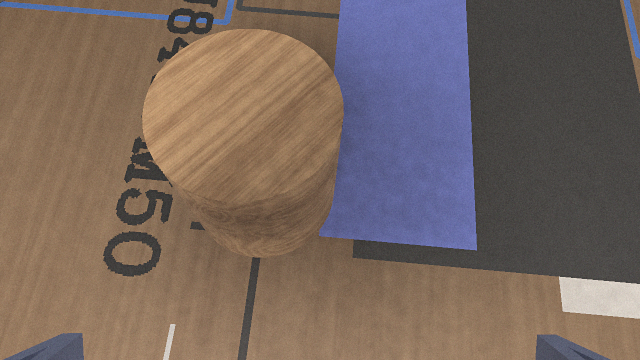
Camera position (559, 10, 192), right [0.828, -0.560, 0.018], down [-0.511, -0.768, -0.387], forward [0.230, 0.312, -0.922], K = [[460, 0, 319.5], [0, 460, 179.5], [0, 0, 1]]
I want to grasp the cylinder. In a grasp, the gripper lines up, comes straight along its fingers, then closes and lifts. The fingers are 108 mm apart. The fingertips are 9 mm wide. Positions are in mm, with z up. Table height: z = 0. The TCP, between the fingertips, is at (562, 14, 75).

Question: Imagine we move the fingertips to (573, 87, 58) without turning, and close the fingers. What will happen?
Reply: It's held firmly, and lifts cleanly.

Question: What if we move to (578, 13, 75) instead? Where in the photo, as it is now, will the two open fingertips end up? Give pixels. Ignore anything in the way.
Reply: (146, 312) and (583, 314)

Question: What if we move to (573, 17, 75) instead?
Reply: (123, 312) and (561, 313)

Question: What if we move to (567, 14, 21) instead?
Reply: (166, 349) and (476, 350)
